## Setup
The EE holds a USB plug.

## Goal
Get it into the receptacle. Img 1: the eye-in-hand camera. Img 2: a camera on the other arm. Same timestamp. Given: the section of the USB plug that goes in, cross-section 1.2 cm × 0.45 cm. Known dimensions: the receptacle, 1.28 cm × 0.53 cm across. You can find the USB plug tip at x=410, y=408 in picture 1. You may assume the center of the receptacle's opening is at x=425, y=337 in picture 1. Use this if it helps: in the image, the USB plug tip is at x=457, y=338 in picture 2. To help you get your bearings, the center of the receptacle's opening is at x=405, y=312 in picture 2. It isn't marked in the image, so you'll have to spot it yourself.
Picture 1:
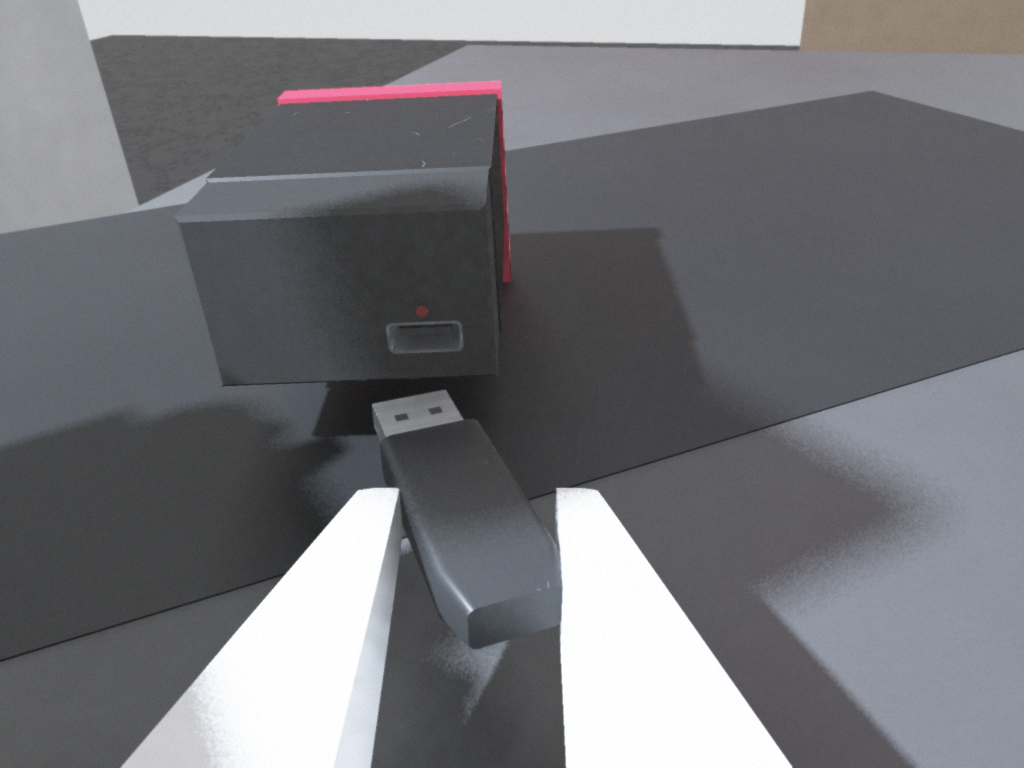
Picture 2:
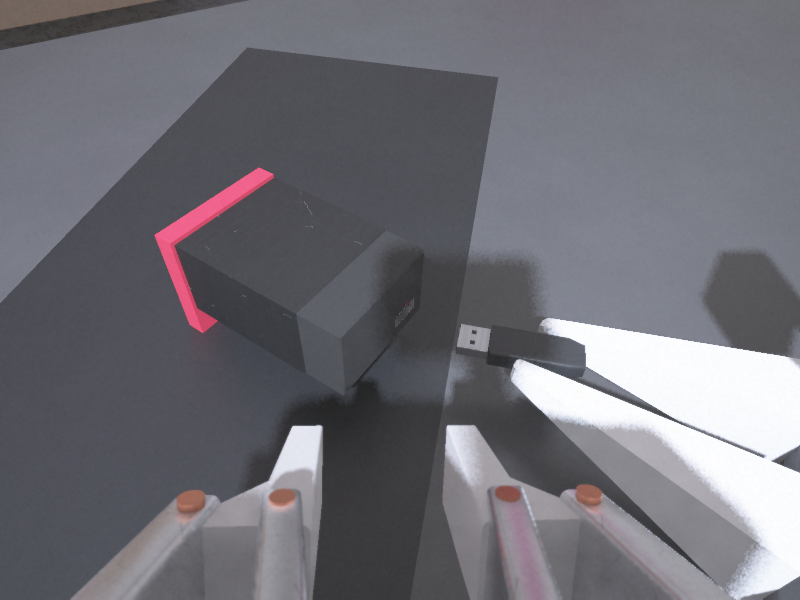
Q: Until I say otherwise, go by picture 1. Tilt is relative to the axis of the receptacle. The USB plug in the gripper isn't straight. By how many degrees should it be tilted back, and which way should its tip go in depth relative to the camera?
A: 7°, tip toward the camera

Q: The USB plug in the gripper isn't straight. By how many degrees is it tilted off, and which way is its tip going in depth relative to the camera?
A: 7°, tip away from the camera

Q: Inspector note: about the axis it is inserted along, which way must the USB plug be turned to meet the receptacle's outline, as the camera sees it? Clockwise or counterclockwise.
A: counterclockwise

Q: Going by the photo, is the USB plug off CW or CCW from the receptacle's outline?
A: It's off 3° CW.

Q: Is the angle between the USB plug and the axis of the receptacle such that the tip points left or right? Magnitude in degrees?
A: left, 20°

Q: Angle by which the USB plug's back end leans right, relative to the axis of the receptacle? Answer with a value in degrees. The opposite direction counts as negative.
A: +20

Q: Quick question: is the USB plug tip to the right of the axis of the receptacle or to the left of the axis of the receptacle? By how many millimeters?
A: left, 0.2 mm
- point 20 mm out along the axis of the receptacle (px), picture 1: x=413, y=396
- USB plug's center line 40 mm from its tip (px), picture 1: x=494, y=574
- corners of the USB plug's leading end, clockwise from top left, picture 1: x=371, y=403, x=445, y=388, x=447, y=412, x=374, y=427
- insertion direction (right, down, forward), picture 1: [0.00, -0.52, 0.85]
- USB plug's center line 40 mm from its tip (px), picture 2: x=563, y=357
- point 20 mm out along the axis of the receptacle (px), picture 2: x=447, y=334
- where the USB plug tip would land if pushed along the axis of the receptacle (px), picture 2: x=405, y=311
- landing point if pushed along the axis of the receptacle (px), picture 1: x=424, y=333
